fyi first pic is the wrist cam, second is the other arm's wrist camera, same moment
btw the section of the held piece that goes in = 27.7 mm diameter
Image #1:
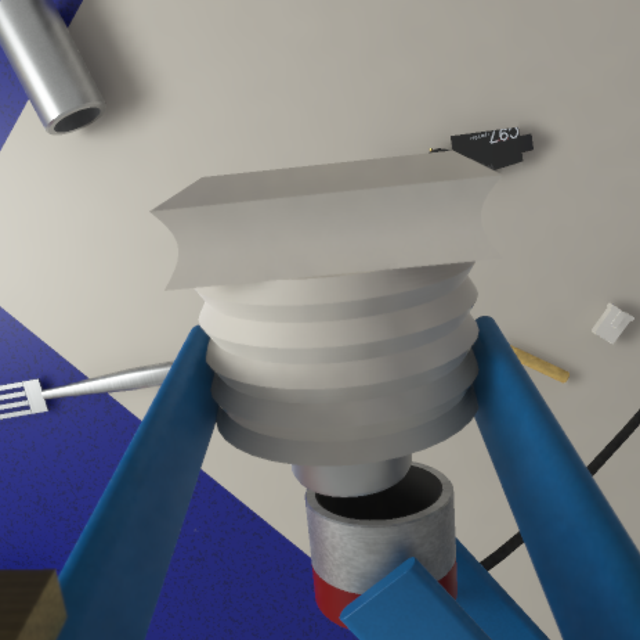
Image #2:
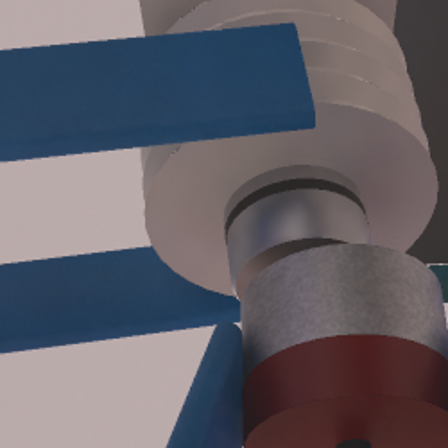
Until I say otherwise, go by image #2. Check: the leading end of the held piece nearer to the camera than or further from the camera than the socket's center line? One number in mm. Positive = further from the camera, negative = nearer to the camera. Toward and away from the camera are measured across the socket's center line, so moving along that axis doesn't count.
+5.3
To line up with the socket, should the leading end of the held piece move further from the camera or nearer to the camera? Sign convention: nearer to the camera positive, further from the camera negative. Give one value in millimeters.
+5.3
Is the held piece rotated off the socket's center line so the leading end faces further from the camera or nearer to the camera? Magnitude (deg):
0 degrees
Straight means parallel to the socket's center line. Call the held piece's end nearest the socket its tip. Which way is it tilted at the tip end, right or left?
right
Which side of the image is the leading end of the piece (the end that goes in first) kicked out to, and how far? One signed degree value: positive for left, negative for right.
-5°
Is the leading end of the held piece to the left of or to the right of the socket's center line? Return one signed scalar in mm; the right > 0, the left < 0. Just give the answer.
-6.3
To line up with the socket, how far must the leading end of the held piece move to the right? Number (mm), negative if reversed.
+6.3
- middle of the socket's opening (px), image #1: (378, 488)
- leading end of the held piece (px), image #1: (351, 466)
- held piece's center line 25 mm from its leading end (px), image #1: (342, 365)
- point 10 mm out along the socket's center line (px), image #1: (375, 450)
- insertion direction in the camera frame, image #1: [0.09, 0.95, 0.29]
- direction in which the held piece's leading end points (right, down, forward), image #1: [0.10, 0.92, 0.37]
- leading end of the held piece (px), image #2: (305, 282)
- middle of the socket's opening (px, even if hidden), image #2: (341, 304)
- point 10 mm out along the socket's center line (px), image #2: (337, 259)
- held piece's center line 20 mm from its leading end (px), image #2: (291, 201)
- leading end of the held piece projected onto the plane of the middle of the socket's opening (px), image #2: (307, 323)
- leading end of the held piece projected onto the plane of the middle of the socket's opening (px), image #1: (354, 501)
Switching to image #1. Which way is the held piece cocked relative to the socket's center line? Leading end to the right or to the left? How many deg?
0 degrees
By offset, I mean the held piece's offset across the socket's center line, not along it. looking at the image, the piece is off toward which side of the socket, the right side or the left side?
the left side
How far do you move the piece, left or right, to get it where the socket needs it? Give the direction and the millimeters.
5.8 mm right
